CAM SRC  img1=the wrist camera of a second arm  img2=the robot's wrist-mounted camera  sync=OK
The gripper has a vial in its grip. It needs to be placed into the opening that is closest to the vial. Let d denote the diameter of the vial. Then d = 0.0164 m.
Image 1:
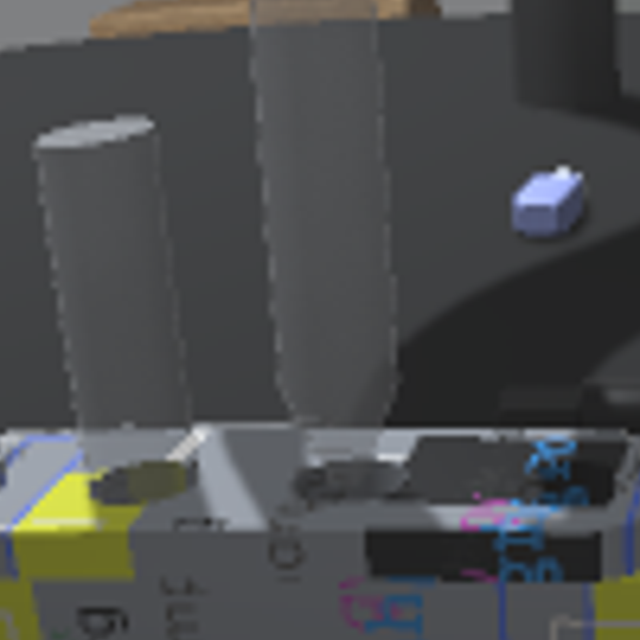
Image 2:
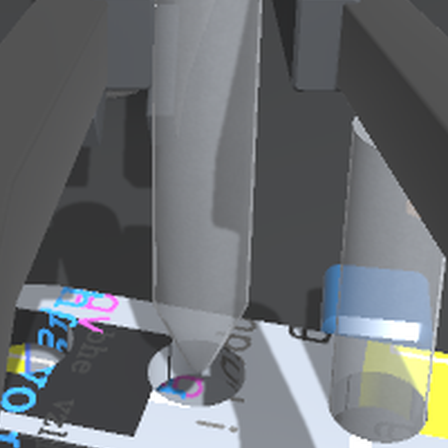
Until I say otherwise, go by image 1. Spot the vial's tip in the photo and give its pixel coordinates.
(347, 484)
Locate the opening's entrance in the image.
(350, 480)
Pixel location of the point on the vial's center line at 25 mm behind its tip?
(334, 314)
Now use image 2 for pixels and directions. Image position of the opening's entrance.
(196, 372)
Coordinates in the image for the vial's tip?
(198, 362)
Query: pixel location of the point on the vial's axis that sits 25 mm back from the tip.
(201, 248)
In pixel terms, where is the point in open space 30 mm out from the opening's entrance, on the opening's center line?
(202, 225)
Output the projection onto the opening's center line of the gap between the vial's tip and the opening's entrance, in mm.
0.3
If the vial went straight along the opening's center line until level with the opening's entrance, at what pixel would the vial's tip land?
(198, 364)
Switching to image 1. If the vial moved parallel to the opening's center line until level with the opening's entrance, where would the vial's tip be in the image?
(347, 486)
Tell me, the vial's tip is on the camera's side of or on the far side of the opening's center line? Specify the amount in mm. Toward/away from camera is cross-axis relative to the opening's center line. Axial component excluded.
2.1 mm to the camera's side
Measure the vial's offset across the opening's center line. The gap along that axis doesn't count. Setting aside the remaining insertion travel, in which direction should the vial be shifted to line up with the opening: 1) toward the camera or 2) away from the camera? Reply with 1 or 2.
2
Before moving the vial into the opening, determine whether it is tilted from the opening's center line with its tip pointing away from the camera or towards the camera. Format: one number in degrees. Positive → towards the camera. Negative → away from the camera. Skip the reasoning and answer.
4
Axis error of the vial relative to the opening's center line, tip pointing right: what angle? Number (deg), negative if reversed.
-1
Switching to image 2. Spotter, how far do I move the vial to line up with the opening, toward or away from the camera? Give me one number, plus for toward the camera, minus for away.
+2.1 mm
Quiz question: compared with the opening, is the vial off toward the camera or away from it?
Away from it
